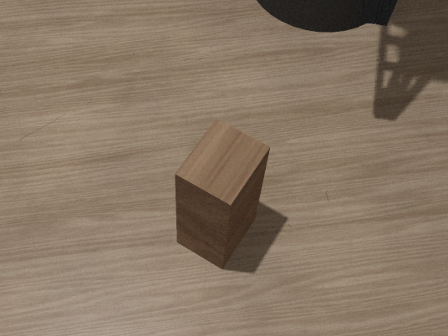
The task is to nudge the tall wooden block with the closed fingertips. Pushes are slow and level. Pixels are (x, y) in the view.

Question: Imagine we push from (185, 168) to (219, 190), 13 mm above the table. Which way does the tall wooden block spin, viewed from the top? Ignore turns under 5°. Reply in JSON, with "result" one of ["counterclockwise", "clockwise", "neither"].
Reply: {"result": "clockwise"}
